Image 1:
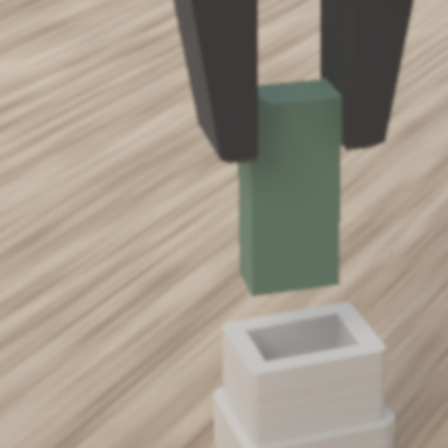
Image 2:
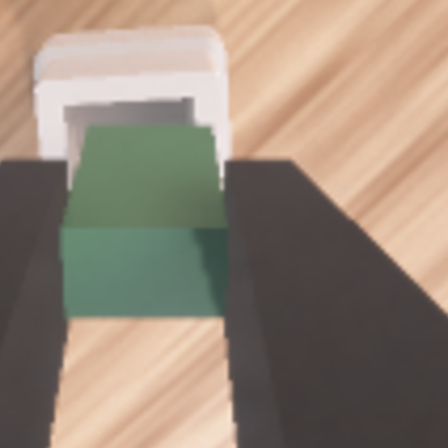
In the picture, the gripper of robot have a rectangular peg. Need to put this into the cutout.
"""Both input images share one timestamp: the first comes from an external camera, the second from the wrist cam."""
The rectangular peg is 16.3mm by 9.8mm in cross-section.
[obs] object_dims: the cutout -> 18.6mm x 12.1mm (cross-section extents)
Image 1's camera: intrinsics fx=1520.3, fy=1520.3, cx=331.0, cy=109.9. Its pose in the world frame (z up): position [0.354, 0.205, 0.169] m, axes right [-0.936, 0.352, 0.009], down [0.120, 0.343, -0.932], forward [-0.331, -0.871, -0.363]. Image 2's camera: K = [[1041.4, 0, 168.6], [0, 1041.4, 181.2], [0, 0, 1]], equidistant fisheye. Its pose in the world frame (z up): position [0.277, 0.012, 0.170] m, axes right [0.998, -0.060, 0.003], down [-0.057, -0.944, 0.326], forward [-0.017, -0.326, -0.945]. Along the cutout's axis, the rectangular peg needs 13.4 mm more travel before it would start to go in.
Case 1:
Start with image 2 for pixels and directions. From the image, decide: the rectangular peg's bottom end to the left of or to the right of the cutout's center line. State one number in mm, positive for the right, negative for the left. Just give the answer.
3.0
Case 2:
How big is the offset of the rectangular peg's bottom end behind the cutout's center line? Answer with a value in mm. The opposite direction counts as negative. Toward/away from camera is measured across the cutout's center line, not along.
-1.8
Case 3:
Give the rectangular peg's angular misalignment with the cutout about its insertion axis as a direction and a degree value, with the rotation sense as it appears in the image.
clockwise 3 deg
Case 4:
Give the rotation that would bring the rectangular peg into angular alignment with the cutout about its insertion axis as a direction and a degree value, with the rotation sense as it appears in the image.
anticlockwise 3 deg
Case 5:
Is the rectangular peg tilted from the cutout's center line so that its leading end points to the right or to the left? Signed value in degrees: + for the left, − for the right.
0
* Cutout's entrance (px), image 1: (302, 336)
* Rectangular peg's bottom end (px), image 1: (288, 278)
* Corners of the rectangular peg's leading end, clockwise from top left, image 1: (239, 272), (323, 261), (339, 285), (252, 296)
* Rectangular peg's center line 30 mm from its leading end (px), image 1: (288, 127)
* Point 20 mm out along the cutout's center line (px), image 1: (303, 240)
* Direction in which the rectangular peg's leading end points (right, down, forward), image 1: [-0.01, 0.93, 0.36]
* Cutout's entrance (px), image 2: (130, 142)
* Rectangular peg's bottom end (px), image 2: (150, 160)
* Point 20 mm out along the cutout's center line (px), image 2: (125, 188)
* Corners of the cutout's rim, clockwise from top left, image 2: (62, 106), (192, 98), (196, 178), (70, 185)
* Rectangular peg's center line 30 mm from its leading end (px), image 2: (146, 248)
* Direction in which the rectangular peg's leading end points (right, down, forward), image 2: [0.00, -0.33, 0.95]
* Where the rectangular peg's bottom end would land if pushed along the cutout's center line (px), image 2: (151, 132)
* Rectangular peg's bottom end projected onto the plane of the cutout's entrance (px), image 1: (289, 342)
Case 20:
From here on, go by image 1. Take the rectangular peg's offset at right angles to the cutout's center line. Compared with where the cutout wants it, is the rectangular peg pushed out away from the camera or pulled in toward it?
Pulled in
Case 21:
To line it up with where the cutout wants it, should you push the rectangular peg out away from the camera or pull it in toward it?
Push out
